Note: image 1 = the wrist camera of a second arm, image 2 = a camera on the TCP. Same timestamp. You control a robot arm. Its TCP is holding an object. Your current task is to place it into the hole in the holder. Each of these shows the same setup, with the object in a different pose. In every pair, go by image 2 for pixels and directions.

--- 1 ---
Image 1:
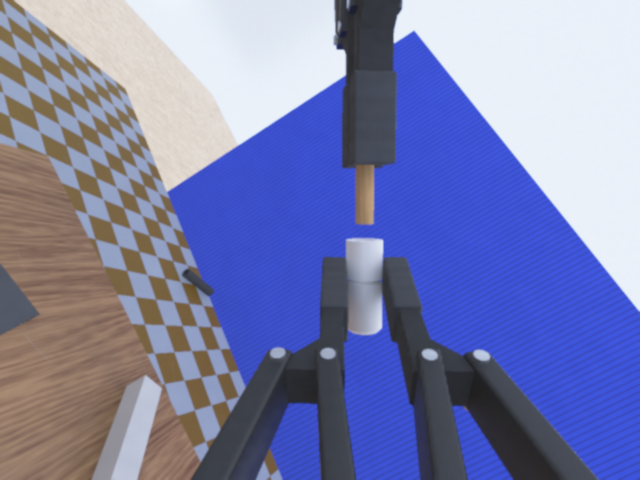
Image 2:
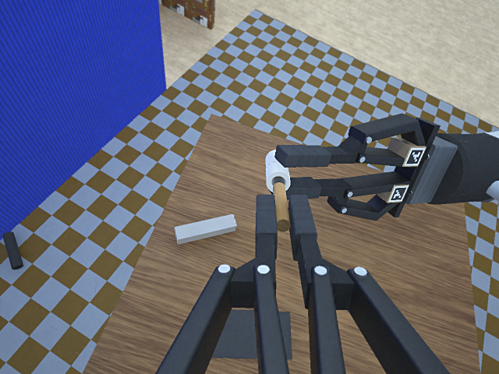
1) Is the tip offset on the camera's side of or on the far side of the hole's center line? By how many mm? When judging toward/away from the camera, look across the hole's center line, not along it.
0.0 mm
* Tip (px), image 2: [278, 187]
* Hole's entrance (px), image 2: [278, 182]
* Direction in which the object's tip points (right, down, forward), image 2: [0.03, -0.47, 0.88]

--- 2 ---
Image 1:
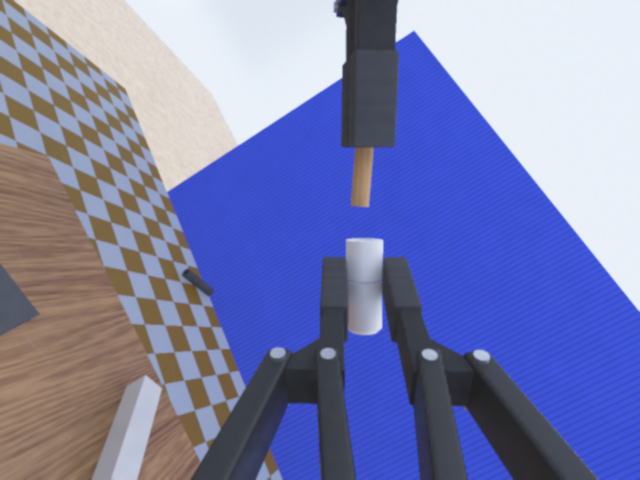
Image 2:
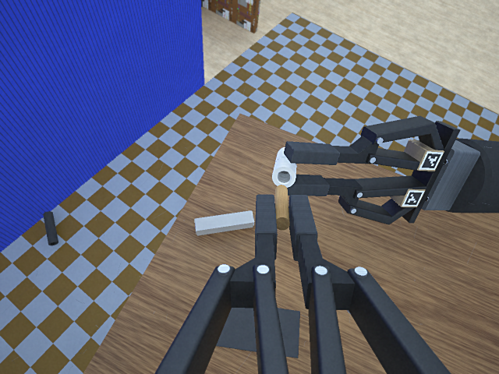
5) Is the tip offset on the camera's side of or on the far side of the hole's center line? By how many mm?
2.2 mm to the far side
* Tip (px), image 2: [281, 190]
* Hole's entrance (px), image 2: [283, 177]
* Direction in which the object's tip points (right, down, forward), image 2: [0.08, -0.41, 0.91]

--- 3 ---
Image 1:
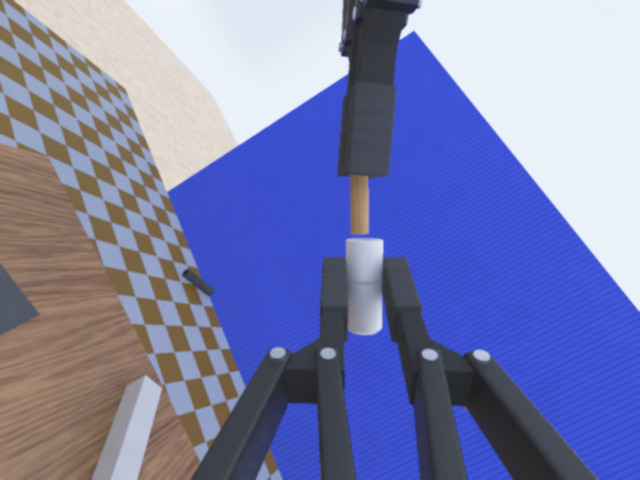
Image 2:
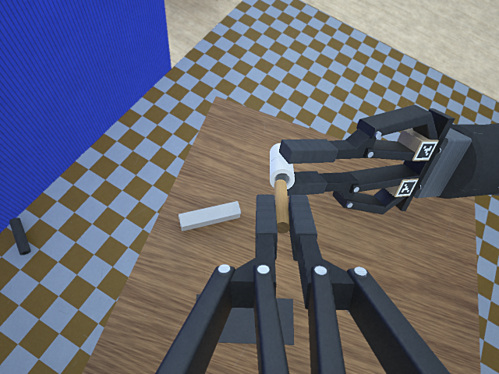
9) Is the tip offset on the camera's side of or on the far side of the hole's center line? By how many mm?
1.8 mm to the far side
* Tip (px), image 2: [280, 184]
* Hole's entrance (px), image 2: [282, 179]
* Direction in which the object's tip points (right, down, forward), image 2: [0.06, -0.55, 0.83]

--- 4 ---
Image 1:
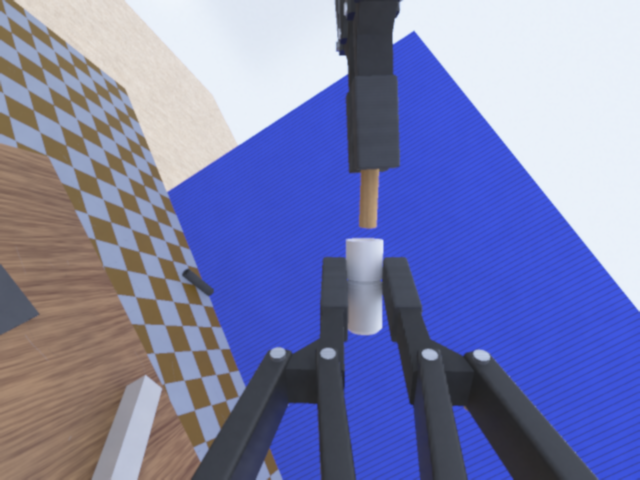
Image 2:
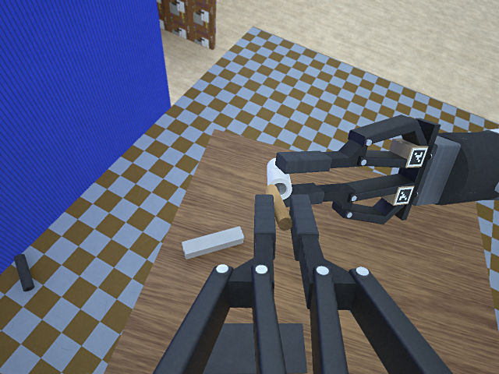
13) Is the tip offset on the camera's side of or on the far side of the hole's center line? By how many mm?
3.1 mm to the camera's side
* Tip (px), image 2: [271, 189]
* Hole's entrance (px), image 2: [279, 189]
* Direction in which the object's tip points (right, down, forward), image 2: [-0.12, -0.42, 0.90]
